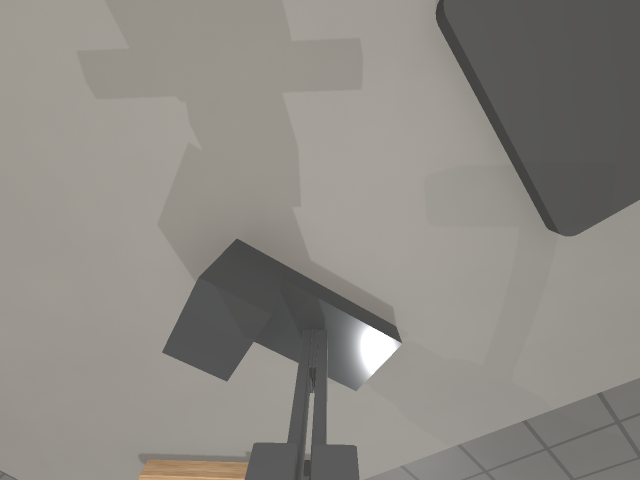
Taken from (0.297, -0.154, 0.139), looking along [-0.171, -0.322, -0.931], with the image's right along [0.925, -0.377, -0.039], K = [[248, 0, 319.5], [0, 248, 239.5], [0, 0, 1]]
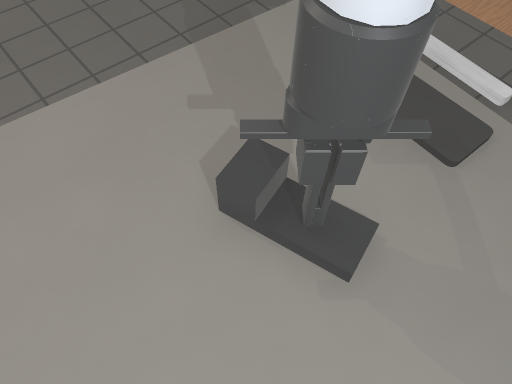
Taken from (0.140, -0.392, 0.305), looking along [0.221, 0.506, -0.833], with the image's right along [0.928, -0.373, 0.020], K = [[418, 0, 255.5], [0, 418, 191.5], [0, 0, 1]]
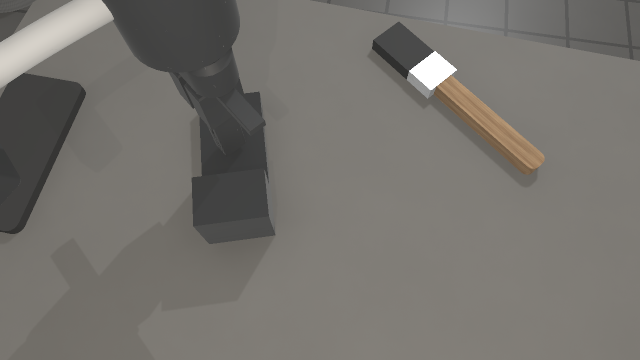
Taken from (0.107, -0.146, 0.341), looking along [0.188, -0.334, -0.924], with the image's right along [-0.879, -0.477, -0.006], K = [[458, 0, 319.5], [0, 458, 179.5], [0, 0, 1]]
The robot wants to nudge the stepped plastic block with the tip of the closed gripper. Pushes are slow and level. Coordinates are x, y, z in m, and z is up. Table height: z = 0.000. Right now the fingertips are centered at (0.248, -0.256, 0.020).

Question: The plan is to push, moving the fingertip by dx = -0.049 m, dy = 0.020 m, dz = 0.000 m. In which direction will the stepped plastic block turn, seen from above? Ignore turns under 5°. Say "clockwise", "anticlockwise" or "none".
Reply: clockwise

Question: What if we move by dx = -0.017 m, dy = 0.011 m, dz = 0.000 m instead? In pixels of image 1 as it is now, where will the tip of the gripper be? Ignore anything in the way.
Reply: (283, 335)
